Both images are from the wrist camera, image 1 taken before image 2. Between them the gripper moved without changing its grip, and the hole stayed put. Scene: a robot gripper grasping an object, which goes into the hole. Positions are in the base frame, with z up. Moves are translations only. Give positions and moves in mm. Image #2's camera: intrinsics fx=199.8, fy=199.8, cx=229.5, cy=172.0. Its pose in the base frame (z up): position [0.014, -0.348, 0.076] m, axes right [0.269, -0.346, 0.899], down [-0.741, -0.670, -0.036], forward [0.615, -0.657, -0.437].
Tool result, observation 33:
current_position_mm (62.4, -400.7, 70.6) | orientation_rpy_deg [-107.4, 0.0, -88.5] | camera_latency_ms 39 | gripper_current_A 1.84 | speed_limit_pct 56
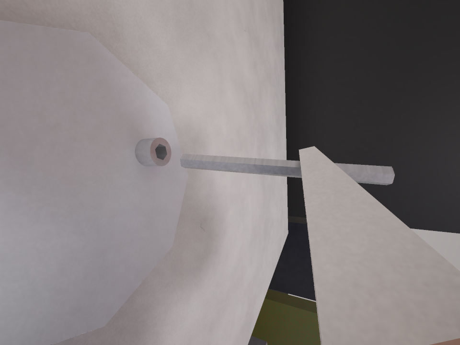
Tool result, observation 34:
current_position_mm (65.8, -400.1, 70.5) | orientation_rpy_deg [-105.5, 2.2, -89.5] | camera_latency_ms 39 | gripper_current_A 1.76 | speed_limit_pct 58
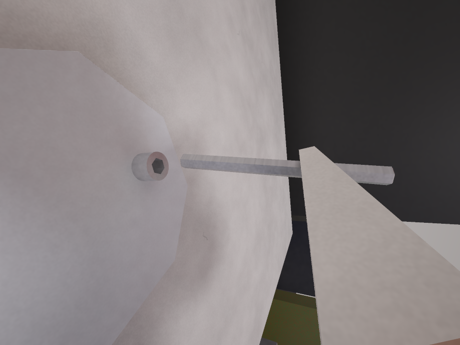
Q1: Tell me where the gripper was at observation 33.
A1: (62.4, -400.7, 70.6)
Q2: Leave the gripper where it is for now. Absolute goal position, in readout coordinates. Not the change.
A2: (65.8, -400.1, 70.5)
